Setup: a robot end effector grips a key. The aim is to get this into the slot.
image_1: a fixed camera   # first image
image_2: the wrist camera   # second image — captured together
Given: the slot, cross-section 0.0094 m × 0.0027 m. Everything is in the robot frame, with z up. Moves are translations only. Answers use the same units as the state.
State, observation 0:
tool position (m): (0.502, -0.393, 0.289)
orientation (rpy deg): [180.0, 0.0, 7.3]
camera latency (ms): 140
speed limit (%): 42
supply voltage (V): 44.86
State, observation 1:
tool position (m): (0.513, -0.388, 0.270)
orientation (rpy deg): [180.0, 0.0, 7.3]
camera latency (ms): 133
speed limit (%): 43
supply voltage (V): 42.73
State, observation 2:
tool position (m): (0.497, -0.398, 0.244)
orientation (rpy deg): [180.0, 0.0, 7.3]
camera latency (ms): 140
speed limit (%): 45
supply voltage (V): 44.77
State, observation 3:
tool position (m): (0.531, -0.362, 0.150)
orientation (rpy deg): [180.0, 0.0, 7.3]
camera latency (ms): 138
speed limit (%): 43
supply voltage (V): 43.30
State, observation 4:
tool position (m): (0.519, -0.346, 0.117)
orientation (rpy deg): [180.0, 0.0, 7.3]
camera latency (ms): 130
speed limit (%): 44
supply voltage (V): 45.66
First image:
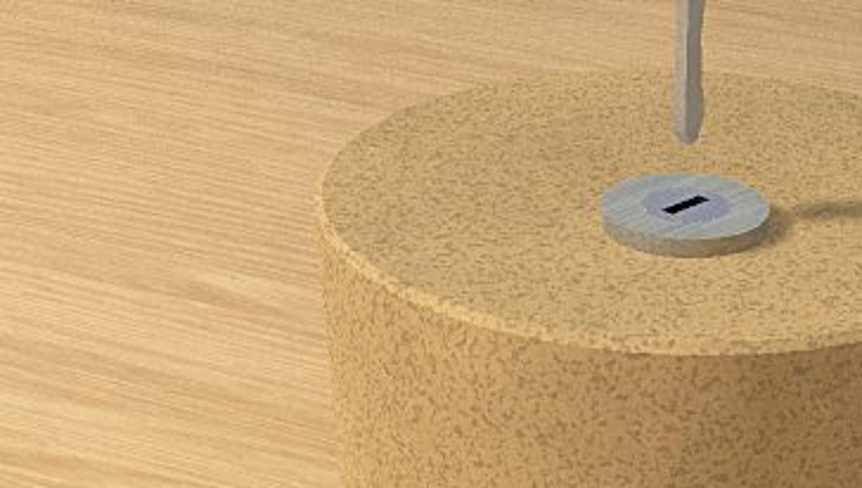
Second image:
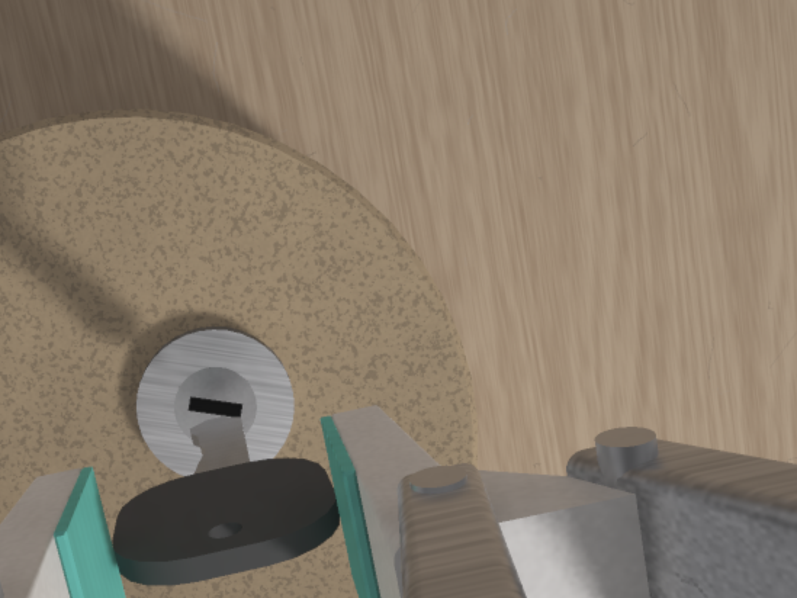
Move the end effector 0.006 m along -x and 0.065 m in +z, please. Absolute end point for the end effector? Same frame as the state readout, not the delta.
(0.513, -0.346, 0.182)

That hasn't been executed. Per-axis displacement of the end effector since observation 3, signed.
(-0.012, 0.016, -0.033)
